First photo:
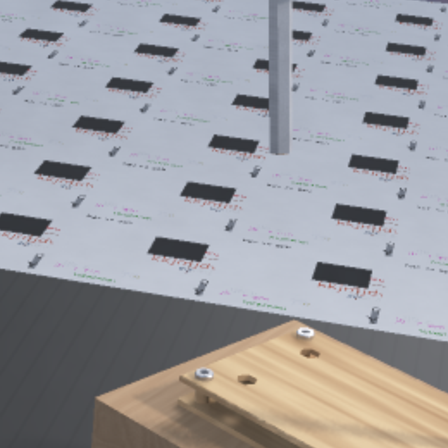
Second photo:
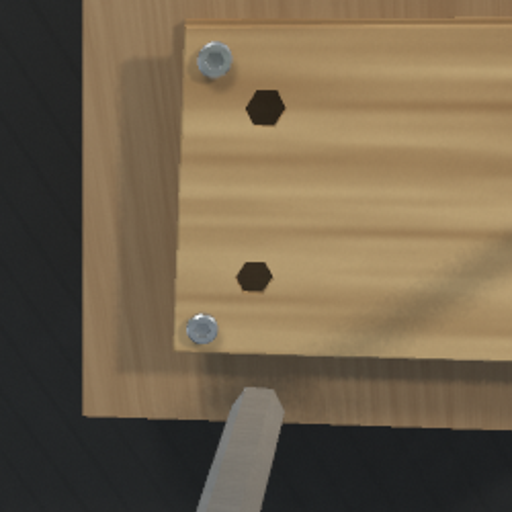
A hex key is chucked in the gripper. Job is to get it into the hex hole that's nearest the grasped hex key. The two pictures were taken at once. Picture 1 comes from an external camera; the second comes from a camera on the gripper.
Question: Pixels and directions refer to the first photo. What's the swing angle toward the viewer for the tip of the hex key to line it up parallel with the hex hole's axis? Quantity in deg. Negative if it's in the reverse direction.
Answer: -5

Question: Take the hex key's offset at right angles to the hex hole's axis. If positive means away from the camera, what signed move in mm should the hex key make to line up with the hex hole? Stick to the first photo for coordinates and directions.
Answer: -5 mm

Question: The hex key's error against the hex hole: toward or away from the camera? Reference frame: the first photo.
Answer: Away

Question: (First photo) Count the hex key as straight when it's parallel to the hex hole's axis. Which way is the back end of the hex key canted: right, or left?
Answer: It's canted left.

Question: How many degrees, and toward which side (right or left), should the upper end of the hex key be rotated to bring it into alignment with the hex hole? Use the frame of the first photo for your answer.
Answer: 7° to the right
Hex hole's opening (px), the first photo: [246, 379]
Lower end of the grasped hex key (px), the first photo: [280, 152]
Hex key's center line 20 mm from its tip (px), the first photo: [280, 86]
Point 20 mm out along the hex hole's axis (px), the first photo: [253, 323]
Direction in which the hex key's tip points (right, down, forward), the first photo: [0.05, 0.92, 0.38]
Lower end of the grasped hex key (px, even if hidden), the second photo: [258, 407]
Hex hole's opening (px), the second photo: [254, 278]
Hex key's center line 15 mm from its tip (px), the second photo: [244, 455]
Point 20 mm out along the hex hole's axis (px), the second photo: [257, 312]
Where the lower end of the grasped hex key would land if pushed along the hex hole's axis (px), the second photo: [245, 250]
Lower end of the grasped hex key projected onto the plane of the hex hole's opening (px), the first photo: [253, 372]

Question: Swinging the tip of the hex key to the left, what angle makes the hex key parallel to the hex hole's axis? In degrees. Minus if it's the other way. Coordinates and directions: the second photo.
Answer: 8

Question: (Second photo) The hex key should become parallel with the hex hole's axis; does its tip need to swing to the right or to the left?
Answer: Left

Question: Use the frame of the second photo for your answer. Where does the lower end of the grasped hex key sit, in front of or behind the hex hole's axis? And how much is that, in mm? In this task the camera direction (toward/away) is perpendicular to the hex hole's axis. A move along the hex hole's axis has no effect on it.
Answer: 6 mm in front
